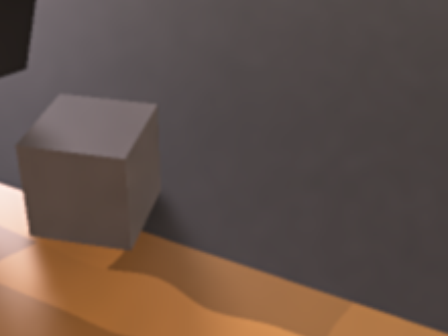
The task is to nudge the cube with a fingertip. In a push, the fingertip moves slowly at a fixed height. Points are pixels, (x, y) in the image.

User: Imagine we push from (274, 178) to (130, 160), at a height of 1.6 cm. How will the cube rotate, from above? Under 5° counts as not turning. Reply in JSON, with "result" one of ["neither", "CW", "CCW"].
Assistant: {"result": "neither"}
